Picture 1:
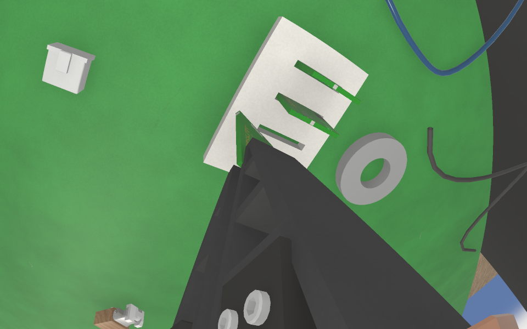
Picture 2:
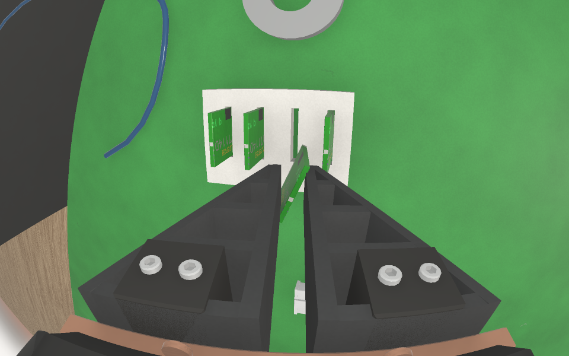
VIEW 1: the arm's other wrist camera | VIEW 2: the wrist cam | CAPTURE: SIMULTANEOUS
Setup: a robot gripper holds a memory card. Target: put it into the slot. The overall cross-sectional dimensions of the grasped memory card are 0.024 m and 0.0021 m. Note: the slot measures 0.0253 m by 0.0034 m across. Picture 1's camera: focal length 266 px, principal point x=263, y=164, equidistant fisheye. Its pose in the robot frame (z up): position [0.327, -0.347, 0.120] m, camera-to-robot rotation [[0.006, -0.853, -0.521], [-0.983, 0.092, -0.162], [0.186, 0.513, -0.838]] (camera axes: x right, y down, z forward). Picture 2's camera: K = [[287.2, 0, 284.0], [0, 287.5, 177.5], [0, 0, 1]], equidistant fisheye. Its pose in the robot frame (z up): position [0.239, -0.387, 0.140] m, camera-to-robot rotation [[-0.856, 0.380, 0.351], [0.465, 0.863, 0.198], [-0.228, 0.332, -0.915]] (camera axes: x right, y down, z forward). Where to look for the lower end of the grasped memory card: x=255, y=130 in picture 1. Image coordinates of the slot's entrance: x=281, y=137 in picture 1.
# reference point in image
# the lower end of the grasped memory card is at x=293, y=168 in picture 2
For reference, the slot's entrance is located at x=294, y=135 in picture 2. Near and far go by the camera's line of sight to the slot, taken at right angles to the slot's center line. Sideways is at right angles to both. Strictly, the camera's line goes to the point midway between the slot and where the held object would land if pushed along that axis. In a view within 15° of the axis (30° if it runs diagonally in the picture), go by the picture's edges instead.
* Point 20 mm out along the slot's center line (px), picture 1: x=294, y=159
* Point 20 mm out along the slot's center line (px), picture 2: x=284, y=145
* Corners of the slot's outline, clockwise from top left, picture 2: x=291, y=108, x=298, y=108, x=297, y=162, x=290, y=161
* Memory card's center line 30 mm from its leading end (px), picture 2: x=292, y=193
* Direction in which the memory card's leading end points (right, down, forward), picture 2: [0.04, -0.34, 0.94]
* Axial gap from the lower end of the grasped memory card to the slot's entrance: 3.9 mm
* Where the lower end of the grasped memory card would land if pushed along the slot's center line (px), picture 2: x=294, y=165
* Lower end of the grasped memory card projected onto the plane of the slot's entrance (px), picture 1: x=253, y=126

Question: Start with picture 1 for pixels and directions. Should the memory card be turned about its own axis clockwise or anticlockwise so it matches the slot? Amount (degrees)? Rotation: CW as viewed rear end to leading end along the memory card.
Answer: Anticlockwise, 23.4 deg

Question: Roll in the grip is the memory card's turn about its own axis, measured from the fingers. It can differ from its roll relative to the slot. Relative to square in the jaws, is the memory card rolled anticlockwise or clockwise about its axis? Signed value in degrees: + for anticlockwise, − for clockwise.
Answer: -23.4

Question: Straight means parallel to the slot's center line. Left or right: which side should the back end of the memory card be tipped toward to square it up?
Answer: Right

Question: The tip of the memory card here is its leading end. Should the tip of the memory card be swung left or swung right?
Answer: It should be swung left.

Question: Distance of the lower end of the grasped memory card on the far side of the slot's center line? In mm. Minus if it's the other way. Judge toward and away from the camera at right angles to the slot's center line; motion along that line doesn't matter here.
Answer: -11.3
